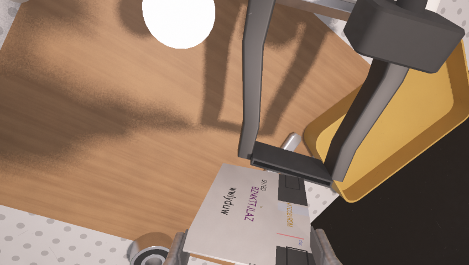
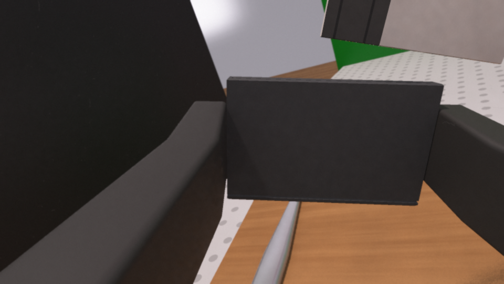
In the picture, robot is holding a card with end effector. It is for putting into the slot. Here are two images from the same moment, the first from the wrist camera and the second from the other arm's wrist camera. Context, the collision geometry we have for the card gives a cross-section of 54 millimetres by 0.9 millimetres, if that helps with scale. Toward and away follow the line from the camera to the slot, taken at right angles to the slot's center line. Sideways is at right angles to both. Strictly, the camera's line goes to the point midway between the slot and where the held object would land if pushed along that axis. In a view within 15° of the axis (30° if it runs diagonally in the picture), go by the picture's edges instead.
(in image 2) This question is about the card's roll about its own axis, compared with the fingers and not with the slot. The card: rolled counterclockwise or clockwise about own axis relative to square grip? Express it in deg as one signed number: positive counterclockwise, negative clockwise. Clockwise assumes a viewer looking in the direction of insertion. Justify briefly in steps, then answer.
Across its tip, its midline runs from [325, 37] to [495, 63]
Square in the fingers, that would run from [333, 38] to [481, 62]
So it's rolled about 10° clockwise
=> -10

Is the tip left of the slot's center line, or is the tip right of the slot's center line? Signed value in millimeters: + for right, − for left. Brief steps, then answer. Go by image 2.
Tip at [414, 51], slot at [332, 80]
Gap along the axis ≈ 8.2 mm
Pushed straight in, it lands at [409, 81]
Its miss has a component of 76.5 px right
Scale that way ≈ 3.8 px/mm
Offset = 76.5 / 3.8 = 20.1 mm
=> +20.1

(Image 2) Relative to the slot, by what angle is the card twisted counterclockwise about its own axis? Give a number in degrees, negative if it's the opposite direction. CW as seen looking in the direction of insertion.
+9

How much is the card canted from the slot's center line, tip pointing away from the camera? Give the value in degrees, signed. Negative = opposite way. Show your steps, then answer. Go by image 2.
Tip at [414, 51]
10 mm back along its center line: [426, 11]
If it were straight, that would be at [421, 11]
The difference has a component of 0.3 px away from the camera
At about 0.61 px/mm, that's 0.3 / 0.61 = 0.5 mm
Its tail end leans asin(0.5 / 10) = 3° that way, so its tip points toward the camera
=> -3
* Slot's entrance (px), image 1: [292, 173]
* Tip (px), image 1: [262, 171]
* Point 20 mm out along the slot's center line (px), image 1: [296, 187]
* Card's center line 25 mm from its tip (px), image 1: [259, 188]
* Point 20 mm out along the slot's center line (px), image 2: [340, 1]
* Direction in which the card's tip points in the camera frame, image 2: [-0.14, 0.94, 0.32]
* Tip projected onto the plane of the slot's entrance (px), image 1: [262, 165]

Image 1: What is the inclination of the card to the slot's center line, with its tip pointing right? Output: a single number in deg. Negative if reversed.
+6

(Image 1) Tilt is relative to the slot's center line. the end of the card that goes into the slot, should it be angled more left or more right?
left
